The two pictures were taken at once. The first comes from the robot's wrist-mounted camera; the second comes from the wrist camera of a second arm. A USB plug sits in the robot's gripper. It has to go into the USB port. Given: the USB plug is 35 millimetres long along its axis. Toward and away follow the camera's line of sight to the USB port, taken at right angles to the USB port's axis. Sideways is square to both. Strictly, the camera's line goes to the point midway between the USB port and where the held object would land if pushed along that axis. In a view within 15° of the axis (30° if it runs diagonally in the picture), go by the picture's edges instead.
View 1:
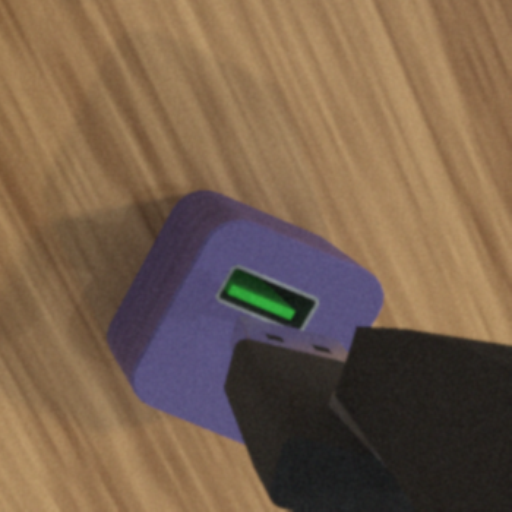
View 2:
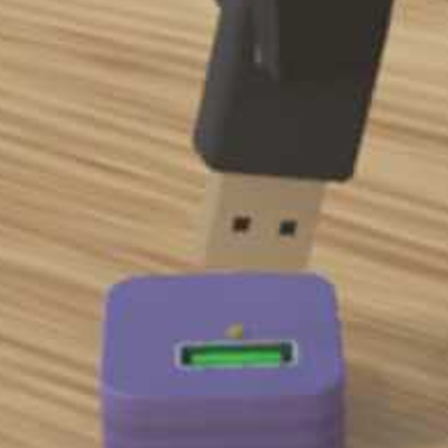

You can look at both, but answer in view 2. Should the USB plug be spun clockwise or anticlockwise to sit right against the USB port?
clockwise

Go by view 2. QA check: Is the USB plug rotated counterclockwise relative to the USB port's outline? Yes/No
Yes

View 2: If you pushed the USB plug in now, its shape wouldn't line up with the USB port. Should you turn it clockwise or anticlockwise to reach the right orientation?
Turn it clockwise.

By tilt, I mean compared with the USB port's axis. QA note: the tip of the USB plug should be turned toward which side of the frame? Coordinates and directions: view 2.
Right

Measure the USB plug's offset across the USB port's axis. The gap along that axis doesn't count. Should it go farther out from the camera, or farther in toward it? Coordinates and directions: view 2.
Farther in toward the camera, 2.1 mm.

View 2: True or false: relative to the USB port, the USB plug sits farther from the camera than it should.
True

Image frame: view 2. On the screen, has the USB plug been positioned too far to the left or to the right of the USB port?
It has been positioned too far to the right.
